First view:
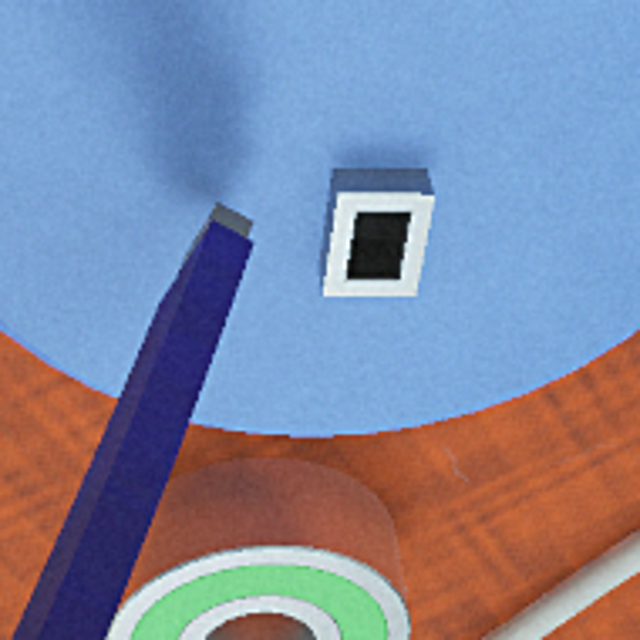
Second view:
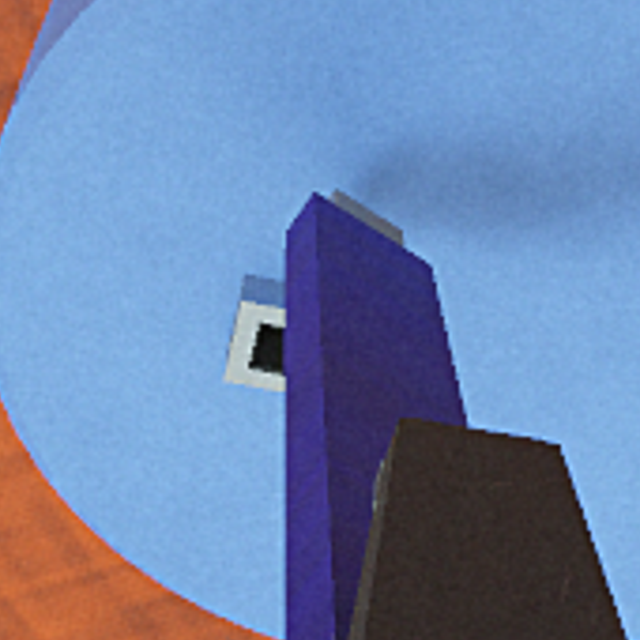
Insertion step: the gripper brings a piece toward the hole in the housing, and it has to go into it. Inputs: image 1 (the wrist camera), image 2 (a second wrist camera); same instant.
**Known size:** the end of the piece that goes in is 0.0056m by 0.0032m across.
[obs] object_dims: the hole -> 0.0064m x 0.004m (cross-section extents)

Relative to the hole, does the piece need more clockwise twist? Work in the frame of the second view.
No.
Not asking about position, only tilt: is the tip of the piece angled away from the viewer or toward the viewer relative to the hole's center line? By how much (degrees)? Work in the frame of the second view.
away, 16°
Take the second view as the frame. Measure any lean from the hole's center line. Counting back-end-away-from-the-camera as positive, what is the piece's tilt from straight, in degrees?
-16 degrees
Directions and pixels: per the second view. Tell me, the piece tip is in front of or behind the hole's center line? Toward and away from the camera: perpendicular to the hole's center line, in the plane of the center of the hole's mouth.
in front
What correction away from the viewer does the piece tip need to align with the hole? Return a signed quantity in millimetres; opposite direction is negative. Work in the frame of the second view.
12.4
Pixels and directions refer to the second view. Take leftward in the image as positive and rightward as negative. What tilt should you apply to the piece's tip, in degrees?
-2°
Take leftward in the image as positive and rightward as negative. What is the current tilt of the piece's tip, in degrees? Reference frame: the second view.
2°
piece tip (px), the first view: (220, 234)
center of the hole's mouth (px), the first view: (378, 246)
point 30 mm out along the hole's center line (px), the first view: (437, 523)
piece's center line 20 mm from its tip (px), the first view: (154, 403)
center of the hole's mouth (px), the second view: (299, 354)
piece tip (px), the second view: (356, 226)
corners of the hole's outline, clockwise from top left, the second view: (262, 325), (347, 341), (335, 382), (252, 366)
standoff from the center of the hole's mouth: 0.8 mm
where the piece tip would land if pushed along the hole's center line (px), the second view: (356, 219)
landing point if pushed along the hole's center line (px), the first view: (219, 228)
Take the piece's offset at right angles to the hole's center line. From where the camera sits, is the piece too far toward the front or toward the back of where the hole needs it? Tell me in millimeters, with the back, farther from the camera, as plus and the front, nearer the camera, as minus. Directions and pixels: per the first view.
-4.6 mm
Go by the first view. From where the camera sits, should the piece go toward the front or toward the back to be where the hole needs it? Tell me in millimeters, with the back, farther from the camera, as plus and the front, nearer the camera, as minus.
+4.6 mm
